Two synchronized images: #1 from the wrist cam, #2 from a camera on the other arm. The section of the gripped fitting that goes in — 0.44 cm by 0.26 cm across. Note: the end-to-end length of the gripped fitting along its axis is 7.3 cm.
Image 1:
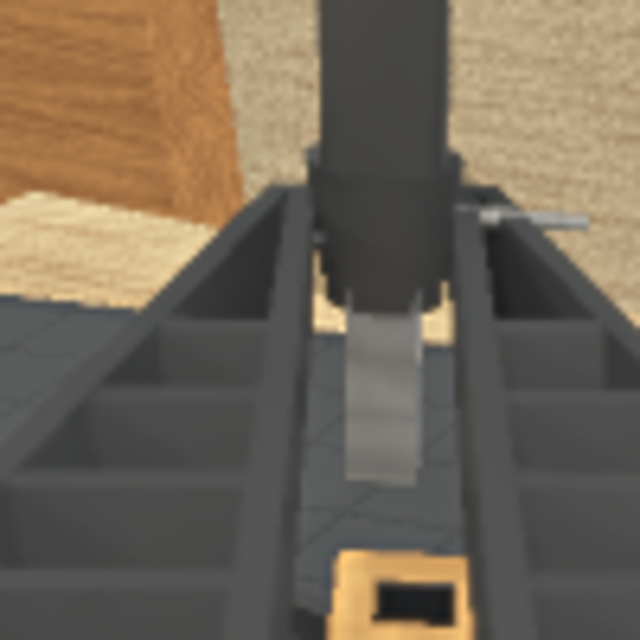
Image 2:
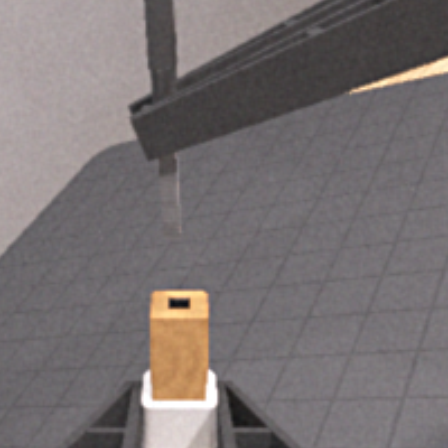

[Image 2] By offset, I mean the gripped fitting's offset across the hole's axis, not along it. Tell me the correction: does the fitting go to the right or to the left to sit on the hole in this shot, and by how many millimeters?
To the right, 1 millimeter
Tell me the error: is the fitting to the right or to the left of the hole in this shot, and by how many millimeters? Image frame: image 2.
To the left, 1 millimeter
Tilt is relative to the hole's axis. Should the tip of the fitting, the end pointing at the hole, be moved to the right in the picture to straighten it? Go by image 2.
No
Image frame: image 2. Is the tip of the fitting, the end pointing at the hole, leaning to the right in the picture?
Yes
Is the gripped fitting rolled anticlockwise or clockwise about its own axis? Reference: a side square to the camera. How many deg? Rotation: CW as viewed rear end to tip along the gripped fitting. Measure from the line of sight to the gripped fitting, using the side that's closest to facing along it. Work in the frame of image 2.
Hard to tell from this view: probably between 17° clockwise and 19° anticlockwise. A closer look or another angle would help.
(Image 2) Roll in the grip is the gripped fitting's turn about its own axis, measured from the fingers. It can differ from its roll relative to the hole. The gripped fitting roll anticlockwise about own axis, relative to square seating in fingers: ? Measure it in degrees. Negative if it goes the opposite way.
-5
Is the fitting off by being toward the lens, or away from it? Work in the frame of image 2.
Toward the lens, 2 mm.
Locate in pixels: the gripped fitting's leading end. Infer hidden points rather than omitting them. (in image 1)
[382, 468]
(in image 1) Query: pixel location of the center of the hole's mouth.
[415, 603]
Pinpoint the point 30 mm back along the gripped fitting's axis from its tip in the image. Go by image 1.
[384, 85]
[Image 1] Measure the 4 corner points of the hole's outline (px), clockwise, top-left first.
[379, 582], [455, 586], [452, 624], [375, 619]
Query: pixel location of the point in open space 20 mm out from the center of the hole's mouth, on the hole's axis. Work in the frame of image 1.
[418, 389]
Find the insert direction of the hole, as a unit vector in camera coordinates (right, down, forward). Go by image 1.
[0.00, 0.78, 0.63]
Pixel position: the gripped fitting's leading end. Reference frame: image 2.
[172, 236]
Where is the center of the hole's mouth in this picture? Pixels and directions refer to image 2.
[179, 302]
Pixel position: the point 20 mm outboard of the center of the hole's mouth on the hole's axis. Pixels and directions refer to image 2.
[179, 178]
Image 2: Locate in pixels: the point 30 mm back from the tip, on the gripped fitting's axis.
[161, 27]
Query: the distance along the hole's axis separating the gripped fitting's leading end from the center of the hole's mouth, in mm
12 mm
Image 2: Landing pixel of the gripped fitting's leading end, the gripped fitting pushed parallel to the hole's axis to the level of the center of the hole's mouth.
[172, 307]
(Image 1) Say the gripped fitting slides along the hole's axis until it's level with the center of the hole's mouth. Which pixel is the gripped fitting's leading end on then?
[382, 589]
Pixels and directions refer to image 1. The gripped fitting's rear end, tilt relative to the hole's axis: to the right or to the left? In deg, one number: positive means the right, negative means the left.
0
